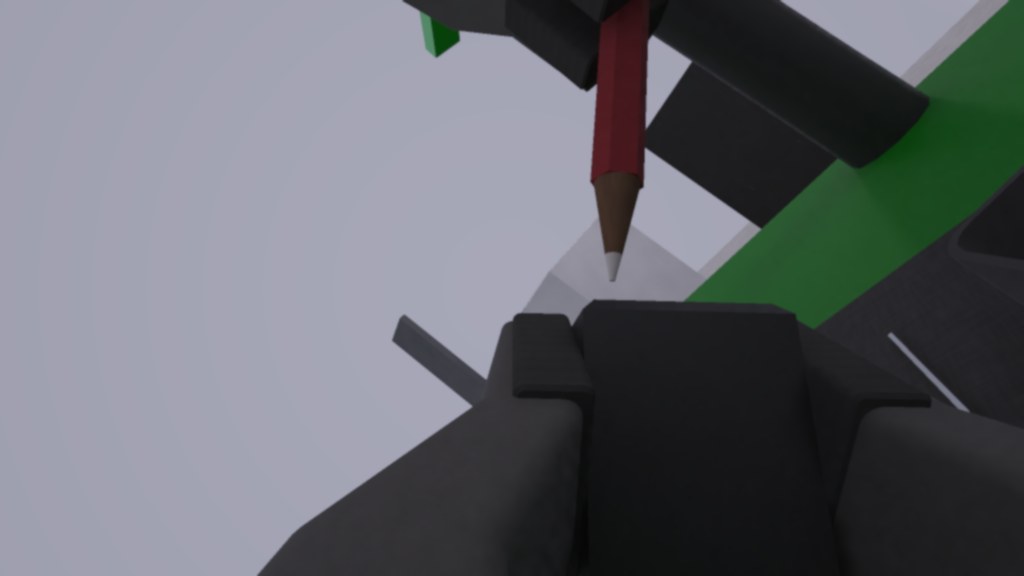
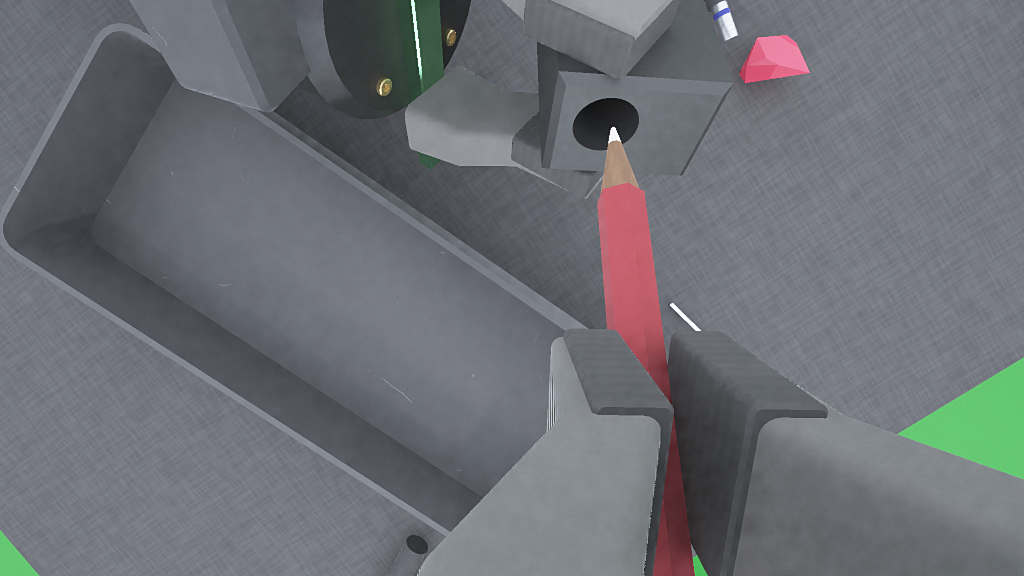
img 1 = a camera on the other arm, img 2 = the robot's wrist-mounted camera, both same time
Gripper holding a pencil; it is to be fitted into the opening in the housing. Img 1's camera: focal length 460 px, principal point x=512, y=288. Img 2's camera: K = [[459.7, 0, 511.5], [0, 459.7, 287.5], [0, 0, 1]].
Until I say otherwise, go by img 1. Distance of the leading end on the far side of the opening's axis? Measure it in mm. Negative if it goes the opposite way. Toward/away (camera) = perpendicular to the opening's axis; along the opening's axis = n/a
-1
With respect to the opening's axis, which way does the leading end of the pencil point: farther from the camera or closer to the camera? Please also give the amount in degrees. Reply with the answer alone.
1.3° closer
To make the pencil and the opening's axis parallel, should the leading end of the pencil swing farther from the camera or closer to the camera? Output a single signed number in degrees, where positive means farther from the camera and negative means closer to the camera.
1.3
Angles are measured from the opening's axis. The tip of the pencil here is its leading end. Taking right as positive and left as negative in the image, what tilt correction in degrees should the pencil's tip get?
5.0°
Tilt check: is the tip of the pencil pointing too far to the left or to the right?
left
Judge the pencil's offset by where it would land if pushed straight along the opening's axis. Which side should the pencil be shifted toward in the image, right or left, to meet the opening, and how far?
Right, 4 mm
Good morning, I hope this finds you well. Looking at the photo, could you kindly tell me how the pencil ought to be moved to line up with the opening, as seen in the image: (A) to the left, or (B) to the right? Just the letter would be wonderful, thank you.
B
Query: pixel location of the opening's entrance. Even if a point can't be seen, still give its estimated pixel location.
x=643, y=319
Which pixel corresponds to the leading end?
x=612, y=280
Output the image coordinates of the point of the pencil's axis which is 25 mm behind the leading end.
x=619, y=143
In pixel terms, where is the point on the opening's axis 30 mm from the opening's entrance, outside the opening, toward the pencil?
x=632, y=149
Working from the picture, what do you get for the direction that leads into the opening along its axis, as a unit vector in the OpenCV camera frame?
[-0.02, 0.95, -0.30]
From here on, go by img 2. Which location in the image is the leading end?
x=613, y=128
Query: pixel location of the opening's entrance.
x=605, y=125
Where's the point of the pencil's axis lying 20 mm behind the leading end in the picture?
x=621, y=210
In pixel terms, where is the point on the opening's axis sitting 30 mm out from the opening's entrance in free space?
x=620, y=236
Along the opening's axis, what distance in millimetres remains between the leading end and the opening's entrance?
6 mm
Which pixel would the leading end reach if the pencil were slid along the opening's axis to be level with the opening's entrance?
x=610, y=108
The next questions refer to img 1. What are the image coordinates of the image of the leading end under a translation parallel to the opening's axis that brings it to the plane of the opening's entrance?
x=614, y=318
